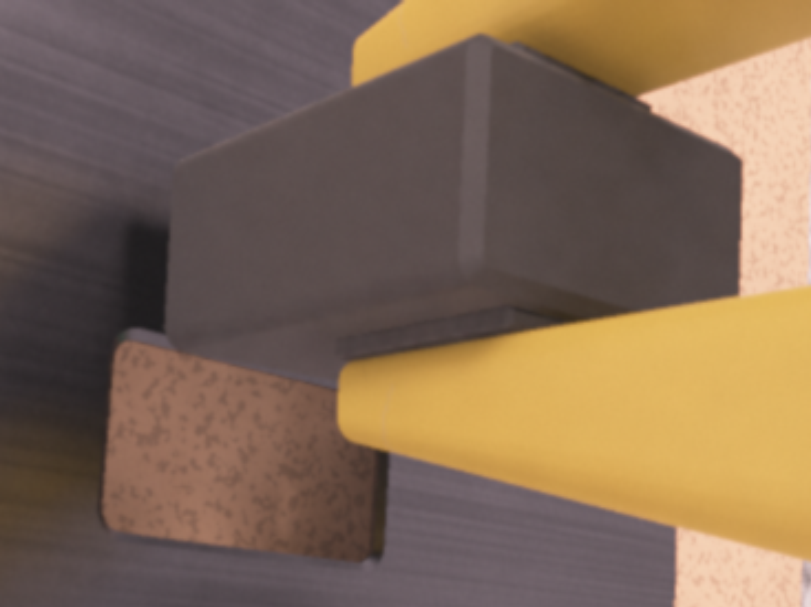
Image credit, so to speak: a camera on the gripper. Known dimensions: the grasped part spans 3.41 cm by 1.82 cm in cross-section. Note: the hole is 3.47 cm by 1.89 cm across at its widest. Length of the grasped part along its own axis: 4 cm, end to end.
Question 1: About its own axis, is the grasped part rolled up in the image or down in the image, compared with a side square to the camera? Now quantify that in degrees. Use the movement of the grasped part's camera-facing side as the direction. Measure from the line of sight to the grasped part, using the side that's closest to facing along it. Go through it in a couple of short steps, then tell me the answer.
Across its leading end, its midline runs from x=301, y=365 to x=308, y=211
Square to the camera, that would run from x=323, y=364 to x=285, y=210
So it's rolled about 22° up in the image
Answer: up, 22°

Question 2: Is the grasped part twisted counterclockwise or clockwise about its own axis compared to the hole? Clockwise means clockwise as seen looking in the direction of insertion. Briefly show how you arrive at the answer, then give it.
Across its leading end, its midline runs from x=301, y=365 to x=308, y=211
Matched to the hole, that would run from x=298, y=364 to x=311, y=212
So it's rolled about 3° counterclockwise
Answer: counterclockwise

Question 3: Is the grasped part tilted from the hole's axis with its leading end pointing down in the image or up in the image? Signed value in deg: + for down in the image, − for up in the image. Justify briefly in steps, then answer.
Leading end at x=304, y=288
30 mm back along its center line: x=531, y=230
If it were straight, that would be at x=530, y=220
The difference has a component of 10.7 px down in the image
At about 12.23 px/mm, that's 10.7 / 12.23 = 0.9 mm
Its back end leans asin(0.9 / 30) = 2° that way, so its leading end points up in the image
Answer: -2

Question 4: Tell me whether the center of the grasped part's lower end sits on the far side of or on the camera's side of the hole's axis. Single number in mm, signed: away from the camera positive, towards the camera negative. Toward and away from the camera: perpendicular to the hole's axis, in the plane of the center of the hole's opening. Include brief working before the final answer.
Leading end at x=304, y=288, hole at x=258, y=458
Gap along the axis ≈ 6.5 mm
Pushed straight in, it lands at x=266, y=299
Its miss has a component of 42.5 px away from the camera
Scale that way ≈ 7.55 px/mm
Offset = 42.5 / 7.55 = 5.6 mm
Answer: 5.6

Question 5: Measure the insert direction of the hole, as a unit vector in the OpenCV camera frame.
[-0.64, 0.04, 0.77]

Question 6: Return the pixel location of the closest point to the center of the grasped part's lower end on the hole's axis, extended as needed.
x=297, y=452
